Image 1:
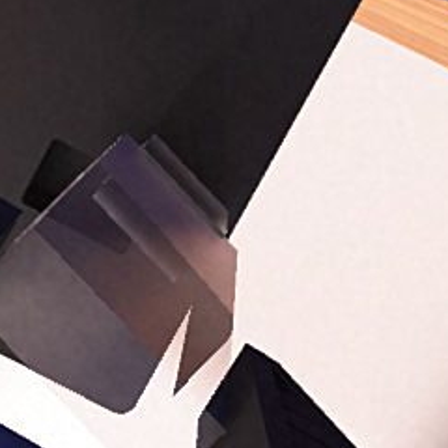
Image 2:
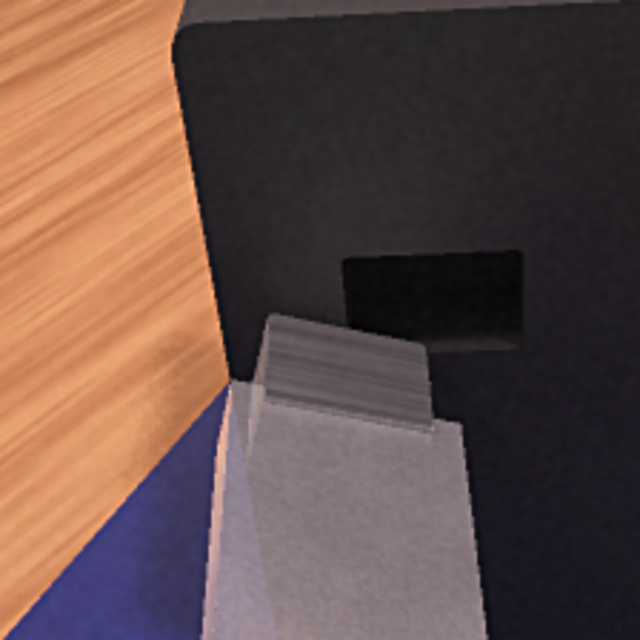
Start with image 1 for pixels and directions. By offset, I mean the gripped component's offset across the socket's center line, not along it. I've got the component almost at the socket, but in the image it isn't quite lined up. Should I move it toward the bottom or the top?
bottom

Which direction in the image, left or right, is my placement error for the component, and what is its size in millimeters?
Right, 14 mm

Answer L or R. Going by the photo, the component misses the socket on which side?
R

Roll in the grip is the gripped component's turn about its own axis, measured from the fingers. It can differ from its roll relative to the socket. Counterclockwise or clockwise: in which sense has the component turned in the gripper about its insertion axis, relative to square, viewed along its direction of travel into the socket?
Clockwise

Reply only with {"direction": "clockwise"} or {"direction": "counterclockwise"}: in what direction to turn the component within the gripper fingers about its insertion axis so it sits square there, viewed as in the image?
{"direction": "counterclockwise"}

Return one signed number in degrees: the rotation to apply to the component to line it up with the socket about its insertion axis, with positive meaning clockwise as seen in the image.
-18

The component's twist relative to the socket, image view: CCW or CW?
CW

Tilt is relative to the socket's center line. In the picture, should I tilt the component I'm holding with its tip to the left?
Yes

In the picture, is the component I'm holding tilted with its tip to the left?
No

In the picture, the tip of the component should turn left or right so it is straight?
left
